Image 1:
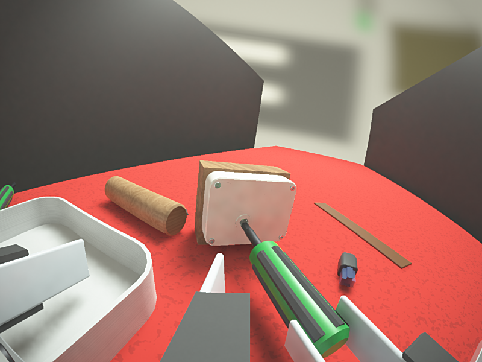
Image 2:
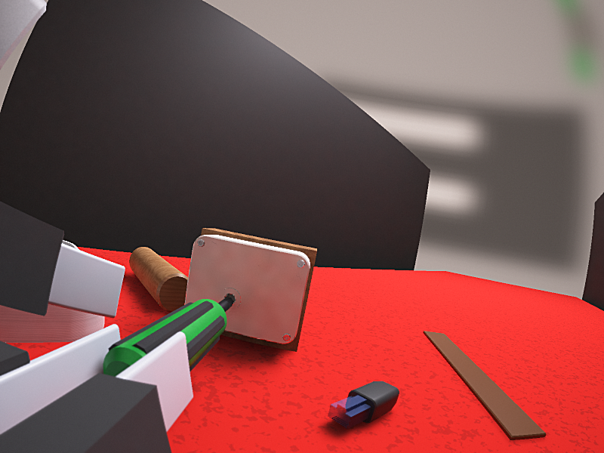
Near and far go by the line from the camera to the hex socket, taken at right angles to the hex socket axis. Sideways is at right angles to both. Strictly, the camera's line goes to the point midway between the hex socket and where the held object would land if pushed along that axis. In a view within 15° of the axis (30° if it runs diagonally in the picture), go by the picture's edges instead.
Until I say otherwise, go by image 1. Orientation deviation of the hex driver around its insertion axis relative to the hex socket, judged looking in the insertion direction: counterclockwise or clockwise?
counterclockwise
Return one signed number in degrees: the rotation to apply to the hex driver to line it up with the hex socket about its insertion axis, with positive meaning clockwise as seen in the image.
12
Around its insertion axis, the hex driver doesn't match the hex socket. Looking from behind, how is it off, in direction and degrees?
Counter-clockwise by 12°
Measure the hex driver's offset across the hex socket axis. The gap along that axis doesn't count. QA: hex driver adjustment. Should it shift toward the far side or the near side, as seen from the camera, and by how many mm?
Near side, 1 mm
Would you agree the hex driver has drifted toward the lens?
No
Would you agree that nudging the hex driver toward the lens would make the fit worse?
No
